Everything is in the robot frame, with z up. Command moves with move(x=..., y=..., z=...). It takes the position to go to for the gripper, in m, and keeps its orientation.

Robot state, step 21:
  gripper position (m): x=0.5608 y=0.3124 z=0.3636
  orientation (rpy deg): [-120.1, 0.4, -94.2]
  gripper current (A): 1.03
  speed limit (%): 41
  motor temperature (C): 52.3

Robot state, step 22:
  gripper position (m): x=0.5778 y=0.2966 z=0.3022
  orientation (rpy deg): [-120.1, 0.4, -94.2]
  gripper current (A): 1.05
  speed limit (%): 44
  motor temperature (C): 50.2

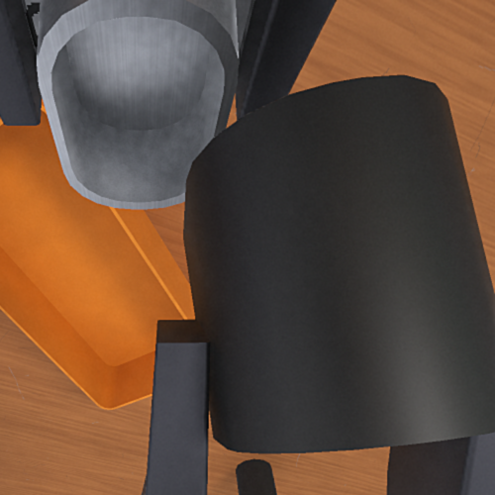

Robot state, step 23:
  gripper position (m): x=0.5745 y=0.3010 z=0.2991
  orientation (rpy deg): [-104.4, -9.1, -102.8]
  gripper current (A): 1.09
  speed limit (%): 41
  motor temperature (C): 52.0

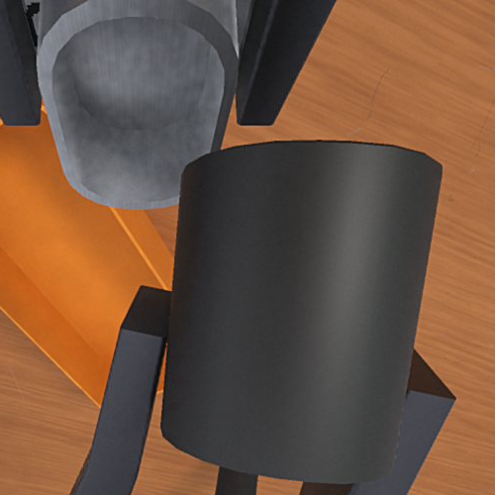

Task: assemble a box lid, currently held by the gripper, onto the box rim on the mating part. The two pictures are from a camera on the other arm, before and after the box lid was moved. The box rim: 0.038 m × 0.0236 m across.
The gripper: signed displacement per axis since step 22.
x=-0.0033 y=0.0044 z=-0.0031
